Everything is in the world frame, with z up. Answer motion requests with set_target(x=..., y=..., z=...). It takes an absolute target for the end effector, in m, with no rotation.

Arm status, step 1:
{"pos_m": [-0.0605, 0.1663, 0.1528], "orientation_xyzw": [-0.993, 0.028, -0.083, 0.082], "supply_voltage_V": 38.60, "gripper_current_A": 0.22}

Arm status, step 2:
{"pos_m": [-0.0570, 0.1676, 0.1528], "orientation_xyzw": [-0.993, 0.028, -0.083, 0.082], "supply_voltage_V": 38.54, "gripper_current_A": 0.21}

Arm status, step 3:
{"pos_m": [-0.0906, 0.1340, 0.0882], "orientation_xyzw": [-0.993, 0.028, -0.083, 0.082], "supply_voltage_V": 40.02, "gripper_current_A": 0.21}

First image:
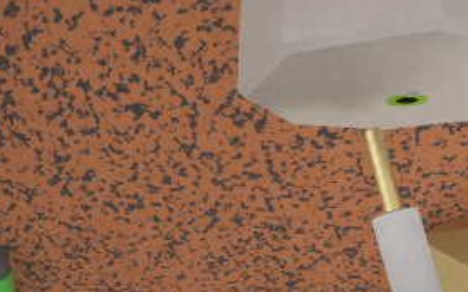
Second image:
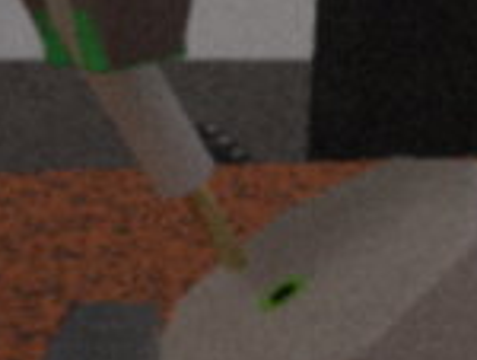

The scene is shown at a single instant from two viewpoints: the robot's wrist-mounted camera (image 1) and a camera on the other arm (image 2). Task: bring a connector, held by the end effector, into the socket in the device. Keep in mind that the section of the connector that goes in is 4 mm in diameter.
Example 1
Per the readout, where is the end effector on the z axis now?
0.0882 m
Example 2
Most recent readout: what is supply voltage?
40.02 V
